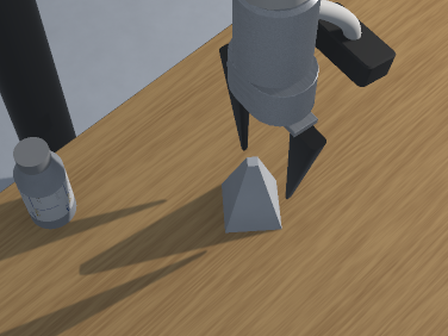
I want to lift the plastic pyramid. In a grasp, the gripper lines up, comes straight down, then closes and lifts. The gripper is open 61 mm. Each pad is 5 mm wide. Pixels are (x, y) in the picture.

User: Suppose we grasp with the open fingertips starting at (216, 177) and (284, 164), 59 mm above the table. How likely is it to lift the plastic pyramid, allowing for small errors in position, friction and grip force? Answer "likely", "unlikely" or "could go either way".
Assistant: likely
